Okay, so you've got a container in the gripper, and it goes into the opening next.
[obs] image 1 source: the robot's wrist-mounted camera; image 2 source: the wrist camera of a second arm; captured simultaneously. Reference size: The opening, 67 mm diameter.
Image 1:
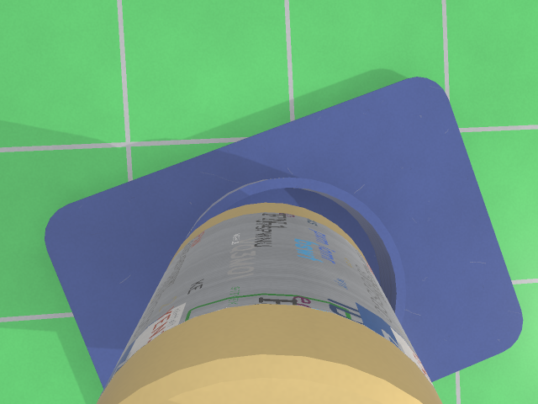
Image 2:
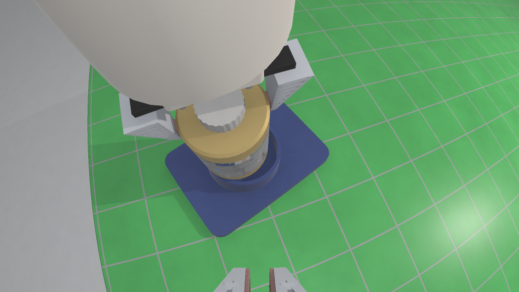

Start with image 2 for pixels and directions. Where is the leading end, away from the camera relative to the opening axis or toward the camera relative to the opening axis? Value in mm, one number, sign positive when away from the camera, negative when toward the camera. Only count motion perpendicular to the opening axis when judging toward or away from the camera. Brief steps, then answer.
Image 2: leading end at x=234, y=146, opening at x=242, y=148
Image 1: leading end at x=268, y=303, opening at x=290, y=297
Let g be the gap along the axis, d the offset away from image 2's camera, and s the offset to the right in image 2
s ≈ -7.3 mm
In image 2 it looks 2.1 mm out along the axis: 0.47 g + 0.88 d + 0.03 s = 2.1
In image 1 it looks -1.8 mm out along the axis: 0.25 g - 0.71 d + 0.66 s = -1.8
Solving: g = 7.8 mm, d = -1.5 mm
=> -1.5

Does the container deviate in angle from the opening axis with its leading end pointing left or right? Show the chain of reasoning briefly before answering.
Leading end at x=234, y=146
50 mm back along its center line: x=227, y=128
If it were straight, that would be at x=230, y=115
The difference has a component of 3.9 px left
At about 1.33 px/mm, that's 3.9 / 1.33 = 2.9 mm
Its tail end leans asin(2.9 / 50) = 3° that way, so its leading end points right
=> right

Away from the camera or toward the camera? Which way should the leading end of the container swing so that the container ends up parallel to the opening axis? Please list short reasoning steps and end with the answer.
Leading end at x=234, y=146
50 mm back along its center line: x=227, y=128
If it were straight, that would be at x=230, y=115
The difference has a component of 11.7 px toward the camera
At about 1.11 px/mm, that's 11.7 / 1.11 = 10.5 mm
Its tail end leans asin(10.5 / 50) = 12° that way, so its leading end points away from the camera
=> toward

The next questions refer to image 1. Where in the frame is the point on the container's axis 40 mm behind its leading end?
x=269, y=382

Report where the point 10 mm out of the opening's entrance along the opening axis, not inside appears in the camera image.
x=295, y=304

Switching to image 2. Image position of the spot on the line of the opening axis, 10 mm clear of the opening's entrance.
x=241, y=143

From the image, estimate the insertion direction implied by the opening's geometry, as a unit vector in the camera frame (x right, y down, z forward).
[-0.02, 0.48, 0.88]

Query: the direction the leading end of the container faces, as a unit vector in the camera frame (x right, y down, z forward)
[0.01, 0.27, 0.96]

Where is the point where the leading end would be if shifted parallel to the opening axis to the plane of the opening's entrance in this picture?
x=234, y=150

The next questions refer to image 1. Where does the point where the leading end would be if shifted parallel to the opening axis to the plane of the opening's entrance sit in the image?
x=266, y=298

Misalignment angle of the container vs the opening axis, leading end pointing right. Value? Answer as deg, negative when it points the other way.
+6
